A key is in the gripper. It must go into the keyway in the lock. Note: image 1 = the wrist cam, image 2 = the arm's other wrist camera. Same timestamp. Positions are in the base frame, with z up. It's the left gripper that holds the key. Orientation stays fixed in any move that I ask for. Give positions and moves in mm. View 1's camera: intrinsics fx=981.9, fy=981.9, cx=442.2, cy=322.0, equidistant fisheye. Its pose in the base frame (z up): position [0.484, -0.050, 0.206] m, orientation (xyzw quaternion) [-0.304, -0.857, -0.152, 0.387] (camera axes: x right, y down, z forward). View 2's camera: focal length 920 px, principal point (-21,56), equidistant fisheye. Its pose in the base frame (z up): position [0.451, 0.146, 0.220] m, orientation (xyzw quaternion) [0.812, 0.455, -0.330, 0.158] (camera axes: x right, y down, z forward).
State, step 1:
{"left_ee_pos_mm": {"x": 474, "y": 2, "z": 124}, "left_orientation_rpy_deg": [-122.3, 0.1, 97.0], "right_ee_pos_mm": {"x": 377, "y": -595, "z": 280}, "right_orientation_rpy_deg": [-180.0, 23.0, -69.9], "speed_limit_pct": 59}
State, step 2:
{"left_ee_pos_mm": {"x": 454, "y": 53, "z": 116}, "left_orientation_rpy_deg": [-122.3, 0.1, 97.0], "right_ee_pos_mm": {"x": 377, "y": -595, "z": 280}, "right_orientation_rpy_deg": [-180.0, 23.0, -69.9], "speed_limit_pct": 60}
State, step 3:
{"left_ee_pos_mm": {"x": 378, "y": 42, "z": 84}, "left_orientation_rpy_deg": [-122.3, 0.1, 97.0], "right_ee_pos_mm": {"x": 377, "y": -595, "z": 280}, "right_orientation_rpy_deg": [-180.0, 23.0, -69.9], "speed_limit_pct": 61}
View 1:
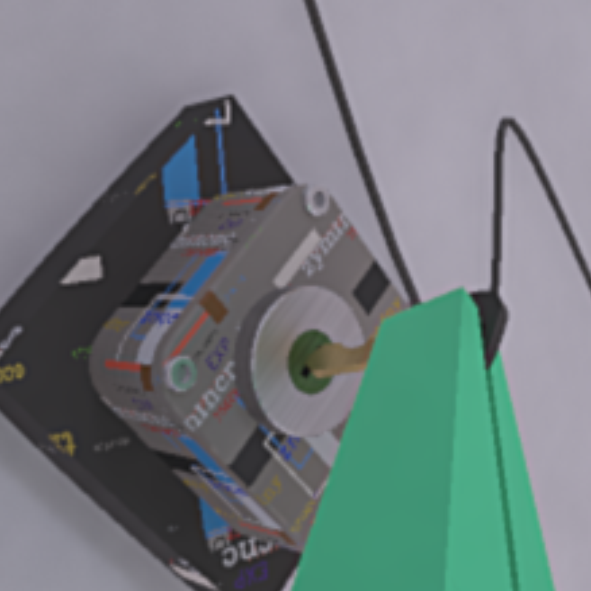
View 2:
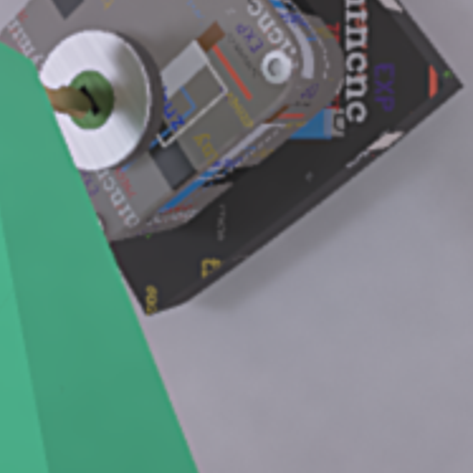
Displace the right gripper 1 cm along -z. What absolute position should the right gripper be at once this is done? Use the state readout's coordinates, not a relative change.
{"x": 377, "y": -595, "z": 270}
